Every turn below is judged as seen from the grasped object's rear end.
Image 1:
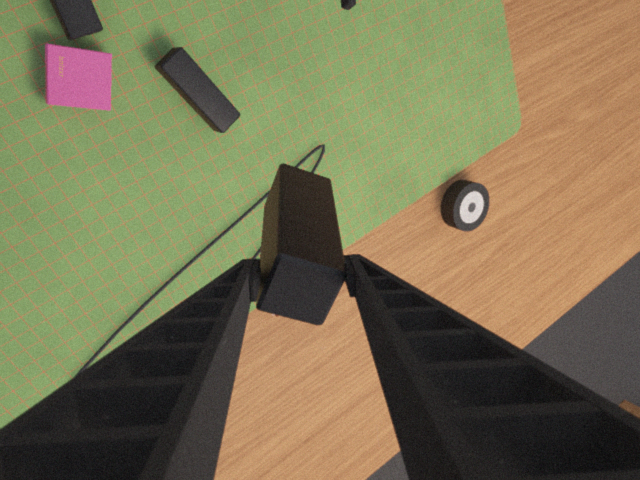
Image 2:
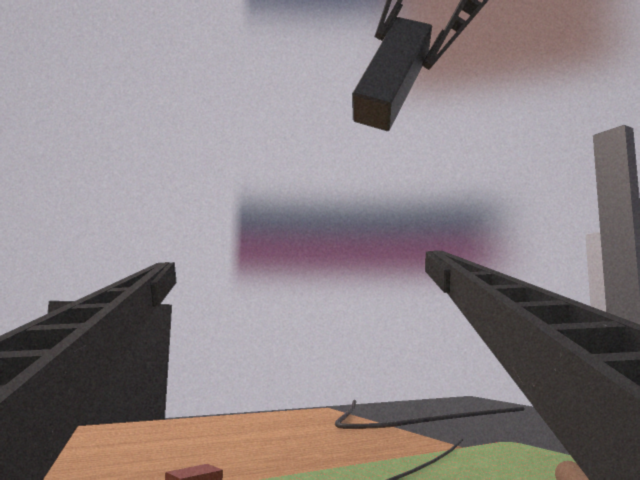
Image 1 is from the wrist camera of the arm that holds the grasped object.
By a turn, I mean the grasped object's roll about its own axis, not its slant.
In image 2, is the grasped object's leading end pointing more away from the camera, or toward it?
toward
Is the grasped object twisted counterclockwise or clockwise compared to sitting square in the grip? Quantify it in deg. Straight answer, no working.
22 degrees clockwise
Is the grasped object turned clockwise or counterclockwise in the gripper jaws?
clockwise
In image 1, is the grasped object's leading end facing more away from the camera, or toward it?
away
